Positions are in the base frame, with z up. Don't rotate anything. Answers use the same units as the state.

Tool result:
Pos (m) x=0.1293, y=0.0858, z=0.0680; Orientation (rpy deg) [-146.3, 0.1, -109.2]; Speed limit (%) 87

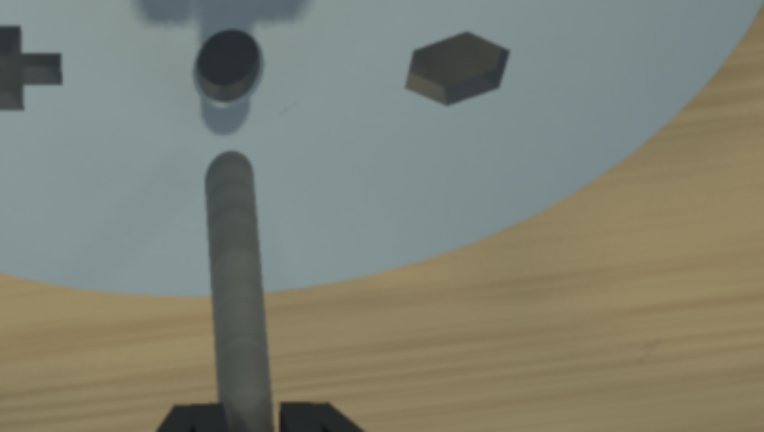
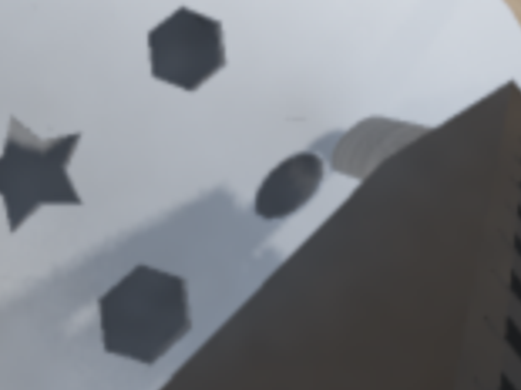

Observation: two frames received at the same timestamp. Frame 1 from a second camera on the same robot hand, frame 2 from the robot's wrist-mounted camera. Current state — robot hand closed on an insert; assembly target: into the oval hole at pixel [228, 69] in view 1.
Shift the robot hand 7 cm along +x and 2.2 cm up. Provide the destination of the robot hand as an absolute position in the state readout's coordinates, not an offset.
x=0.1993, y=0.0858, z=0.0900
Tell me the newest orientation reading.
[-146.3, 0.1, -109.2]
